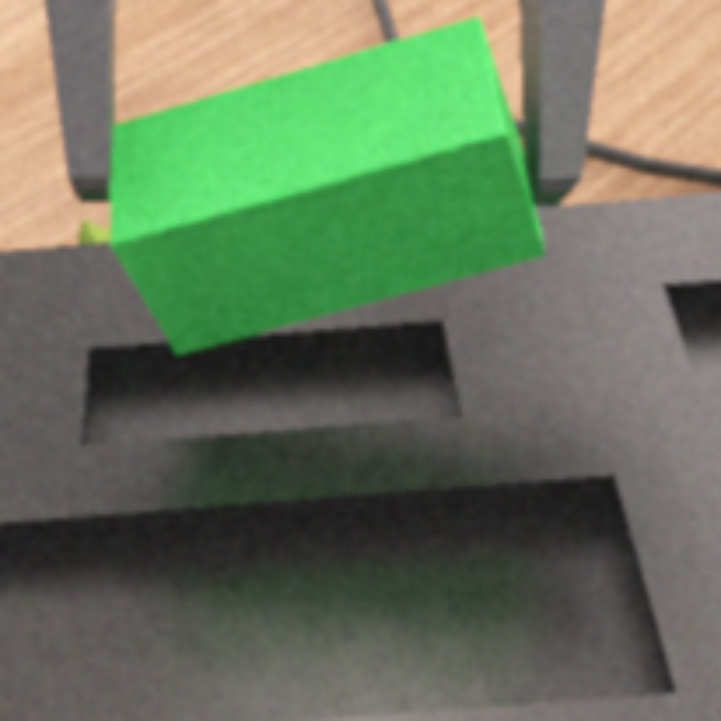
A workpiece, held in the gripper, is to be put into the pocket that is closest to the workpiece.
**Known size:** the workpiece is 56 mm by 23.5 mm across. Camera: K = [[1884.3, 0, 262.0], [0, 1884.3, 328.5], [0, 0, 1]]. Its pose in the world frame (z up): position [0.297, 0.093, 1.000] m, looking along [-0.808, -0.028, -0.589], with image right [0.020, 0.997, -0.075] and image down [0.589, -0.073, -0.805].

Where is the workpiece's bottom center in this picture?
[350, 246]
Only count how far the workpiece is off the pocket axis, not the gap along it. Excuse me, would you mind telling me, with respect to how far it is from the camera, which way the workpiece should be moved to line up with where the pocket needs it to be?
Nearer the camera
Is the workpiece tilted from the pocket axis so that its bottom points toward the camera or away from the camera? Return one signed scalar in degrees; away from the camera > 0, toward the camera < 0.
+15.4
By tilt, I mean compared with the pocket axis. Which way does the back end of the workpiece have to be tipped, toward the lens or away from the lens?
Away from the lens
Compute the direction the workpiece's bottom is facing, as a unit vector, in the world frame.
[-0.26, 0.25, -0.93]
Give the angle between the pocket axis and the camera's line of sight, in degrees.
52.4
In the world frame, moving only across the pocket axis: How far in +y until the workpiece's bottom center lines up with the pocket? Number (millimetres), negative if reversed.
-13.9
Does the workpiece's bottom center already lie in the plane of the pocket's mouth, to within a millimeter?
no
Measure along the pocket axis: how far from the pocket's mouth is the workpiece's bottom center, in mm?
20.8 mm
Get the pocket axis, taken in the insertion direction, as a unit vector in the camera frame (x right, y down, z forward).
[0.08, 0.80, 0.59]
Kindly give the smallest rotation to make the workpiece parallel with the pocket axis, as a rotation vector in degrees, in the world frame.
[-15, -15, 0]
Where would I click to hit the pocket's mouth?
[268, 380]
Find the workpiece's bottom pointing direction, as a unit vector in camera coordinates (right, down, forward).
[0.32, 0.58, 0.75]
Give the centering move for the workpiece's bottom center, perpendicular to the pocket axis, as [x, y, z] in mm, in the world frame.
[4.1, -13.9, 0.0]
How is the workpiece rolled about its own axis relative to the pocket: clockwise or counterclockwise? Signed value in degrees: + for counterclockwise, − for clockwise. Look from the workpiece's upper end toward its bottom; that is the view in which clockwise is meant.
-0.5
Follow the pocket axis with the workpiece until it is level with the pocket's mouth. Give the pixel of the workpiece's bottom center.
[356, 358]
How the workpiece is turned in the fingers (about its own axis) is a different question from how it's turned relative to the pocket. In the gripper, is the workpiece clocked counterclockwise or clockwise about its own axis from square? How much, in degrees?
3.8° counterclockwise
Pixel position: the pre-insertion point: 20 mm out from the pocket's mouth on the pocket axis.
[258, 273]
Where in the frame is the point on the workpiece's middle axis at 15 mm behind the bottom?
[320, 182]
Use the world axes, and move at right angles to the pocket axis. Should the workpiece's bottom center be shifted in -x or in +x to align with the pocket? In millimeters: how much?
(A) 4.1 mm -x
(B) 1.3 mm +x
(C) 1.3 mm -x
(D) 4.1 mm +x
D
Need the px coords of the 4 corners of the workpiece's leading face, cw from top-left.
[170, 237], [519, 139], [546, 256], [177, 355]
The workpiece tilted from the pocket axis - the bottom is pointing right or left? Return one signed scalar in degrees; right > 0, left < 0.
+14.6
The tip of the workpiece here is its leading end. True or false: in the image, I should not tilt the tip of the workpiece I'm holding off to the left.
False
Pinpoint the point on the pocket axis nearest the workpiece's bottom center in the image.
[257, 269]
